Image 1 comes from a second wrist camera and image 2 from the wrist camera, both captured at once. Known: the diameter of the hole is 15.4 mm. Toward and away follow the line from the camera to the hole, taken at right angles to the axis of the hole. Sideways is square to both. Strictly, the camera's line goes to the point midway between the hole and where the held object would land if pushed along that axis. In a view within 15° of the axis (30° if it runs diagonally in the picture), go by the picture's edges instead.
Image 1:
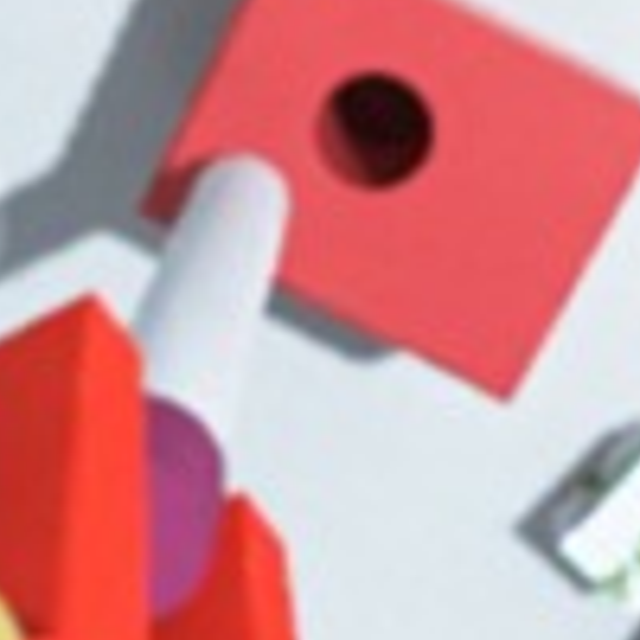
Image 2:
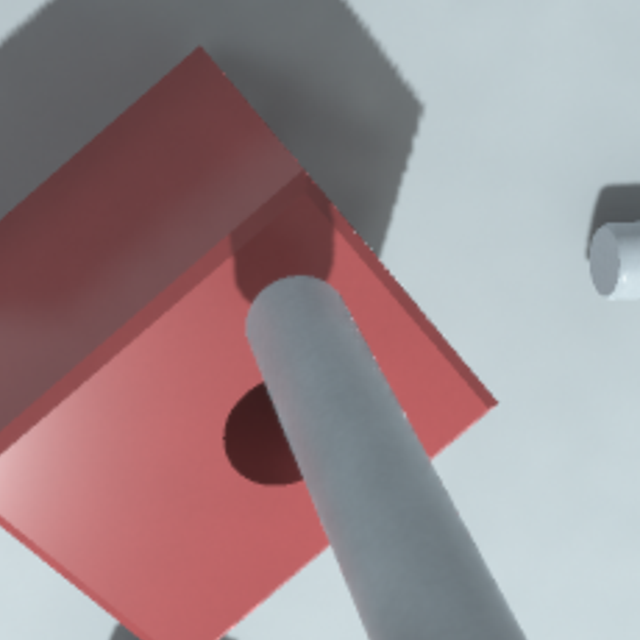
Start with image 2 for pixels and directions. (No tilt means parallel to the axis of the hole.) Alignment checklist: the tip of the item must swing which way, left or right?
left

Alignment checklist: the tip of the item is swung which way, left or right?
right

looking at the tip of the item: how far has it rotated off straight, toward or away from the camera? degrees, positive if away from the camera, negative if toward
+4.4°

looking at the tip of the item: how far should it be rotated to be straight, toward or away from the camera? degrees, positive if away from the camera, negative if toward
-4.4°

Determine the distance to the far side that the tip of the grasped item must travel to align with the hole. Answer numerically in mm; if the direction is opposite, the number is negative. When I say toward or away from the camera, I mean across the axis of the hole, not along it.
16
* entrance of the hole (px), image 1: [374, 131]
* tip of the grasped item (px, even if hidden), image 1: [240, 201]
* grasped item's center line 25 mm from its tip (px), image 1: [217, 263]
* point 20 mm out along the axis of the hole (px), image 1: [367, 153]
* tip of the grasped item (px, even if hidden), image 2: [296, 321]
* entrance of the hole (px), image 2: [284, 431]
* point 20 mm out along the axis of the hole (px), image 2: [333, 513]
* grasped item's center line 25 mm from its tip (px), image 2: [341, 418]
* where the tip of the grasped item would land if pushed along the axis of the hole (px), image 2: [279, 297]
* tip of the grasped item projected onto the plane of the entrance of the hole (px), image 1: [247, 192]
